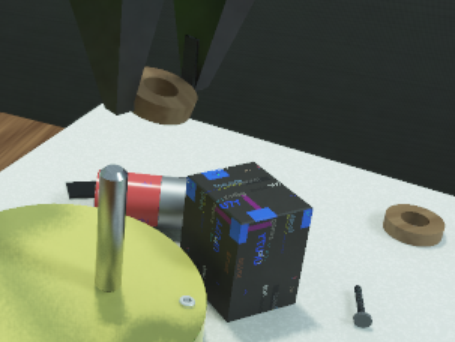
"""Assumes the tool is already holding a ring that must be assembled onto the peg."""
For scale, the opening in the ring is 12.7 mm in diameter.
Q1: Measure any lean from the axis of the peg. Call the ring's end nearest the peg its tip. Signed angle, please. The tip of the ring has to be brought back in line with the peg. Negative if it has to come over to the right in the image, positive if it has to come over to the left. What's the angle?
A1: -14.2°
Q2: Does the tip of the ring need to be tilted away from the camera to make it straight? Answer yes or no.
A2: no
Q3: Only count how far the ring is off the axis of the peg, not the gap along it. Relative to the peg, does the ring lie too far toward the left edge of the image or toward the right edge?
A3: It lies too far toward the right edge.
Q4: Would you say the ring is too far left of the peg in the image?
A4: No
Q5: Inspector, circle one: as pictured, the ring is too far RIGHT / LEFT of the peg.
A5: Right
